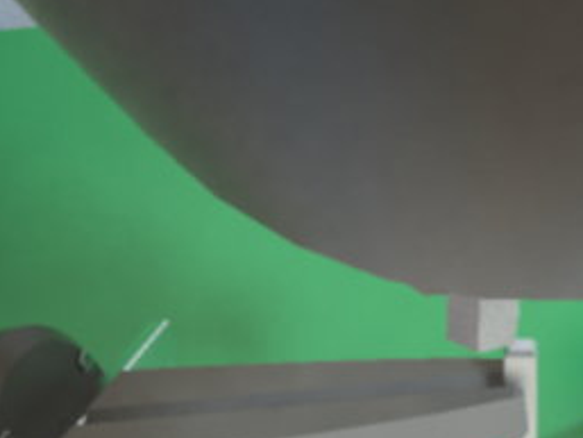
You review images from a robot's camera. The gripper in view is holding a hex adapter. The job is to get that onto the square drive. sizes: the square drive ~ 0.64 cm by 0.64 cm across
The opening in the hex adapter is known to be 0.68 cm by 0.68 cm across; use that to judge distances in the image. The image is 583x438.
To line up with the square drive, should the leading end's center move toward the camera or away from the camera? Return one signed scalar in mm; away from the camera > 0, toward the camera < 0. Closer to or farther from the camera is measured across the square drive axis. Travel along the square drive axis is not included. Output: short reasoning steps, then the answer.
Leading end at (482, 331), square drive at (519, 345)
Gap along the axis ≈ 3.0 mm
Pushed straight on, it lands at (482, 345)
Its miss has a component of 0.9 px away from the camera
Scale that way ≈ 2.44 px/mm
Offset = 0.9 / 2.44 = 0.4 mm
=> -0.4
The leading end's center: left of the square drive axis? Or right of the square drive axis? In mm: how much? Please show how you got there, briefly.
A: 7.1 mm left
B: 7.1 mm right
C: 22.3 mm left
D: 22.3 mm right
Leading end at (482, 331), square drive at (519, 345)
Gap along the axis ≈ 3.0 mm
Pushed straight on, it lands at (482, 345)
Its miss has a component of 37.0 px left
Scale that way ≈ 5.18 px/mm
Offset = 37.0 / 5.18 = 7.1 mm
=> A
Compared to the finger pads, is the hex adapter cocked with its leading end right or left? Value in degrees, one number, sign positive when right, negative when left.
-3
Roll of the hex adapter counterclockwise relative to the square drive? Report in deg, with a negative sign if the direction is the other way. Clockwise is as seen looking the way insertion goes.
-3
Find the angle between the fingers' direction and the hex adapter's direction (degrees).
47 degrees
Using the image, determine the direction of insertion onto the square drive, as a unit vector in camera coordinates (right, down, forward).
[0.08, 0.86, 0.51]
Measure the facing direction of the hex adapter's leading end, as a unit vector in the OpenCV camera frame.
[0.03, 0.79, 0.62]
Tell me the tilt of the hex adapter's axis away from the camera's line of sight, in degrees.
56 degrees
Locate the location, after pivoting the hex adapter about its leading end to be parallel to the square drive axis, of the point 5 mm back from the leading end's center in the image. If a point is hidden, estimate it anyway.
(481, 308)
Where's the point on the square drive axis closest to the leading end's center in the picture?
(519, 331)
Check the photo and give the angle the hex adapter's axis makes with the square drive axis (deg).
8 degrees
